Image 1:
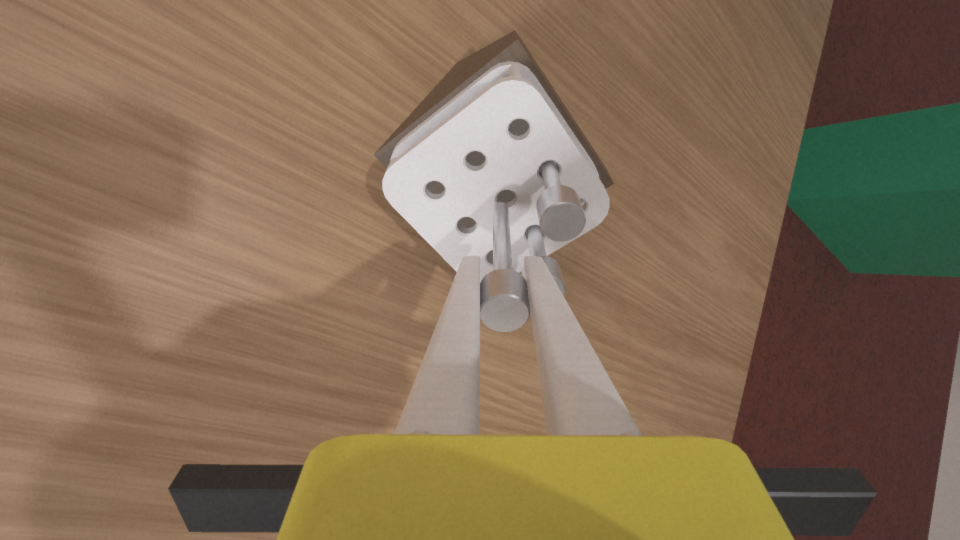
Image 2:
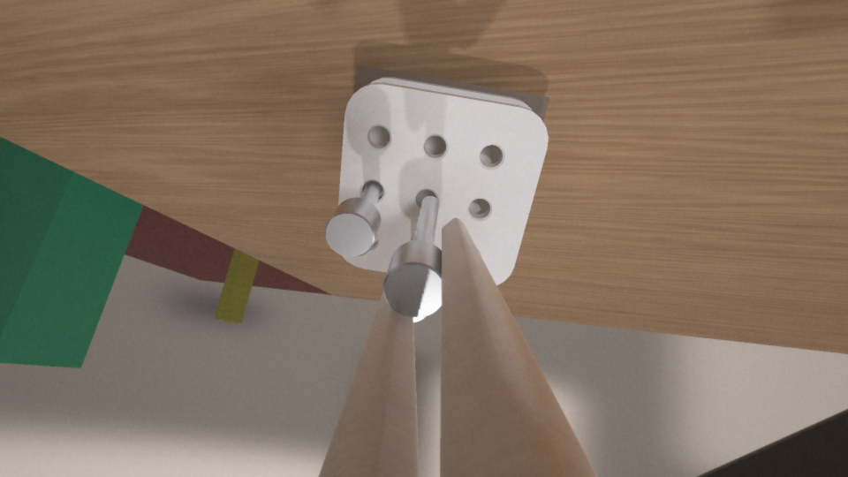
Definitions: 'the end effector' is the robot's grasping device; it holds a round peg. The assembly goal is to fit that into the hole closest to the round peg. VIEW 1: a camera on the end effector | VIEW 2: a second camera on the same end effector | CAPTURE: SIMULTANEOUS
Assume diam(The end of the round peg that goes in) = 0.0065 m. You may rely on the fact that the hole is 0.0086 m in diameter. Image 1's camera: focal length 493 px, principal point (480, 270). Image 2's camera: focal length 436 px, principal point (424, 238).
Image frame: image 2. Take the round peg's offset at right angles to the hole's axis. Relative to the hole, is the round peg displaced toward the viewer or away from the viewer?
Toward the viewer
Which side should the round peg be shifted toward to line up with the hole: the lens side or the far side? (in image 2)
the far side
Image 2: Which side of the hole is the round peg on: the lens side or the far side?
the lens side
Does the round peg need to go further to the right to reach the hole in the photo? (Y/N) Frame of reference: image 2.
N
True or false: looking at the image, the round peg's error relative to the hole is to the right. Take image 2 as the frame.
True
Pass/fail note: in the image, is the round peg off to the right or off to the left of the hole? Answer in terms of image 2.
Off to the right
